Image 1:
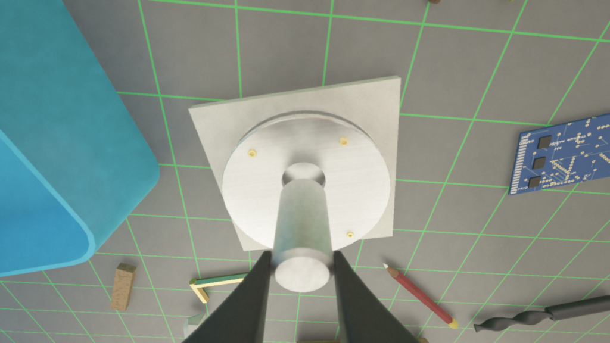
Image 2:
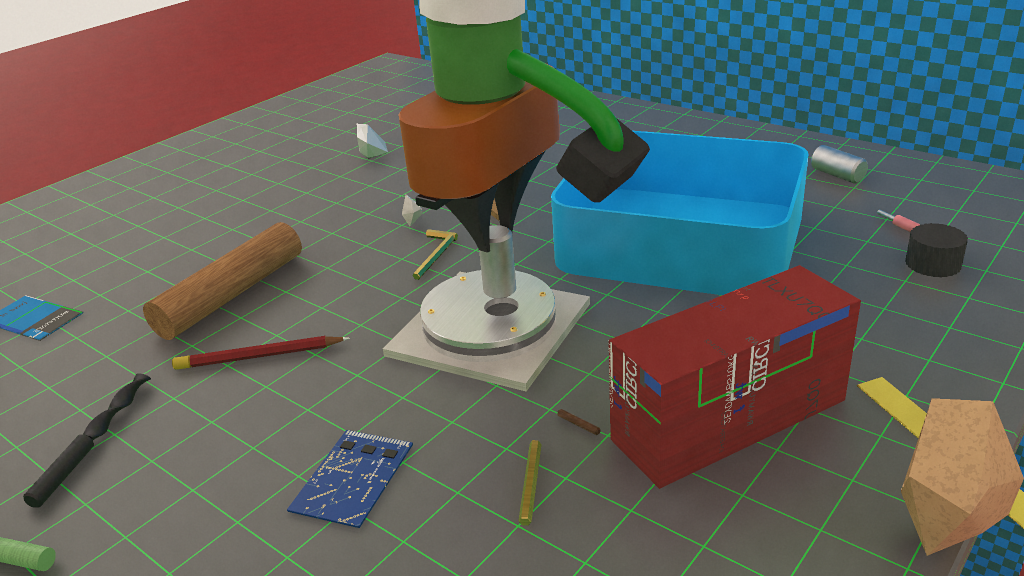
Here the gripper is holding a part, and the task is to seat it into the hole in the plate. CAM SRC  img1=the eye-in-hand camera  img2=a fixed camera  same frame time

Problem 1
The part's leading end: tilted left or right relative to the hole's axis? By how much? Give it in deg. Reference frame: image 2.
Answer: 0 degrees

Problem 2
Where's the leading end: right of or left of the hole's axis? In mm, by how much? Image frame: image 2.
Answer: Right, 0.1 mm
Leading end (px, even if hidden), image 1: (303, 195)
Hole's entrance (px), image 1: (303, 181)
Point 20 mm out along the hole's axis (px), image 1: (303, 205)
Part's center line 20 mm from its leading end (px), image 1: (302, 223)
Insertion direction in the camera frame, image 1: [0.00, -0.52, 0.85]
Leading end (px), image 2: (500, 291)
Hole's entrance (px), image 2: (501, 306)
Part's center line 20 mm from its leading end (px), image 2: (497, 265)
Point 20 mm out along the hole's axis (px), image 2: (498, 281)
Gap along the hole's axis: 12.1 mm
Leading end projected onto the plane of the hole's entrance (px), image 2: (501, 306)
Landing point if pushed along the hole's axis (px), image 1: (303, 181)
